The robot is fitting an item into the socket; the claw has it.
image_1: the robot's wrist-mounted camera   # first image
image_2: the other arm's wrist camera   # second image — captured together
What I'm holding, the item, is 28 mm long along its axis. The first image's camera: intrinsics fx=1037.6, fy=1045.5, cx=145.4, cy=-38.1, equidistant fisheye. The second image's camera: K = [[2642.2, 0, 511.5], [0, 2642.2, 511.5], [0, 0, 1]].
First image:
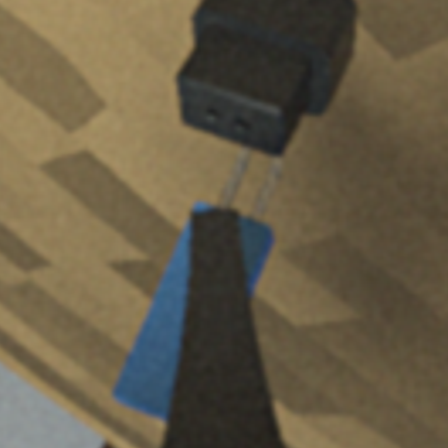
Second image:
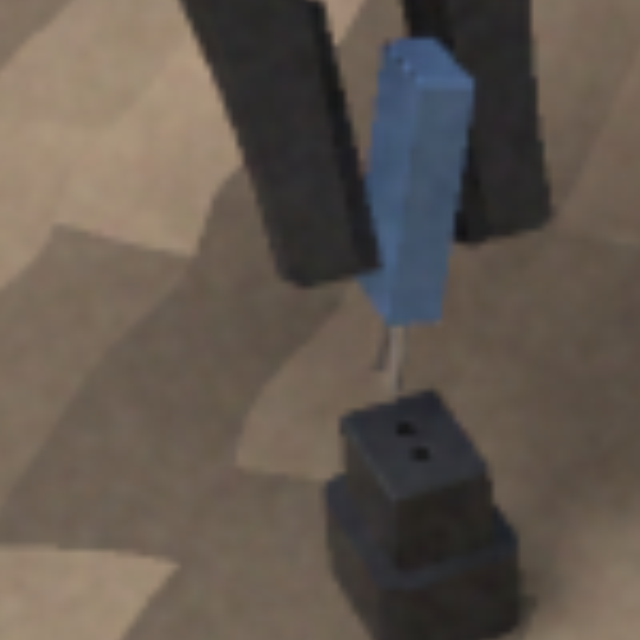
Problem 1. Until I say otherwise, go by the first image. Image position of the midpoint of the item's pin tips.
(262, 155)
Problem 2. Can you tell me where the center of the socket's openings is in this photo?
(227, 120)
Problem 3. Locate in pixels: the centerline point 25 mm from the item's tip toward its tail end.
(166, 384)
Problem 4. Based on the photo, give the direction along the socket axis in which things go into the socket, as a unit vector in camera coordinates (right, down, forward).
[0.47, -0.66, 0.59]
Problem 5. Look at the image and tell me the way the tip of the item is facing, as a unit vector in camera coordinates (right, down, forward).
[0.39, -0.80, 0.44]
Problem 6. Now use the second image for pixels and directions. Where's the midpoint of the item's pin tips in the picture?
(385, 378)
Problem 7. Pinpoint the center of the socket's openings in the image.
(413, 439)
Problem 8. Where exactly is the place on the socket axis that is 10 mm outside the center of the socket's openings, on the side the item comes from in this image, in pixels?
(406, 341)
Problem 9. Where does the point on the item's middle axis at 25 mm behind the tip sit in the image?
(423, 98)
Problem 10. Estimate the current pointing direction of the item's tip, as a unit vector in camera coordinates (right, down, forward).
[-0.14, 0.83, 0.54]
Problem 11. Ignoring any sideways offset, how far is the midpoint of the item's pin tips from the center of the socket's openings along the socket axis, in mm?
3 mm
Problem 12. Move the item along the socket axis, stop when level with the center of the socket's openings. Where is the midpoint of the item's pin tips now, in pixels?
(387, 404)
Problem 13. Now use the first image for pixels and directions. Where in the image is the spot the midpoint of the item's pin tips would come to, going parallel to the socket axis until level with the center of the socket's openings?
(273, 135)
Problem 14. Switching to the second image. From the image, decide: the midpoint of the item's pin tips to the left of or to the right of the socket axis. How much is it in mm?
left, 2 mm
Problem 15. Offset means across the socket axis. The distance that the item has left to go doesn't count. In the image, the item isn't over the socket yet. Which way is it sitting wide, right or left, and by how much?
Left, 2 mm
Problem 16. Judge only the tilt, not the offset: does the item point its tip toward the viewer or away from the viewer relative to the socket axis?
toward
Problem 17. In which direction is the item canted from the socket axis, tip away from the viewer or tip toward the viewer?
toward
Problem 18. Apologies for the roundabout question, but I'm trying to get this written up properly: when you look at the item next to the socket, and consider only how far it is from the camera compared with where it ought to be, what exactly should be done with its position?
Move it closer to the camera
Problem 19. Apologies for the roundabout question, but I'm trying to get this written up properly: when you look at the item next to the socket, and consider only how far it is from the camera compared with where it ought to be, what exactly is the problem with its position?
It's too far from the camera
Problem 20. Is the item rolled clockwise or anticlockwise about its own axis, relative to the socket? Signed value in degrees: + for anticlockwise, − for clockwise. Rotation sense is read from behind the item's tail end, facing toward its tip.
-2.0
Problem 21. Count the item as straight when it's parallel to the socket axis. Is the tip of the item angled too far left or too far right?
Too far left
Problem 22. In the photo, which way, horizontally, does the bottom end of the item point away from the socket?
Left
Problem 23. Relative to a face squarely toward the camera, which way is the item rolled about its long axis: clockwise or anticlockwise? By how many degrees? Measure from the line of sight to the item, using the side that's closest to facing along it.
Unclear from this view: somewhere between 4.0 degrees clockwise and 36.0 degrees anticlockwise. A closer look or another angle would help.
